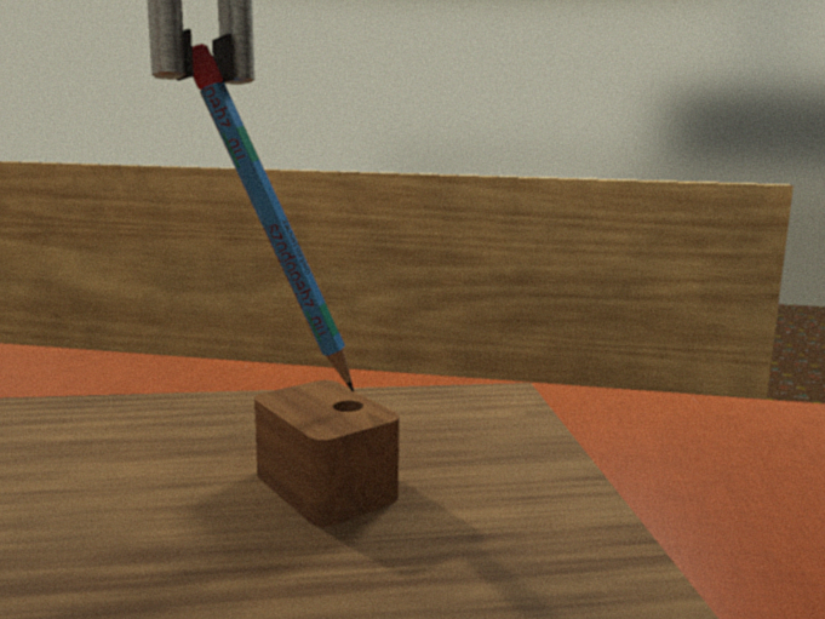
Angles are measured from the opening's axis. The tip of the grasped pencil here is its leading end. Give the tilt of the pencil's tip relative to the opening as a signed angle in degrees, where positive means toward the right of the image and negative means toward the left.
+23°

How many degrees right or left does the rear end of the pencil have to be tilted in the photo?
23° right.

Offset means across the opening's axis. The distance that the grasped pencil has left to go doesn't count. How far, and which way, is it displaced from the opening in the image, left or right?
2.2 mm right
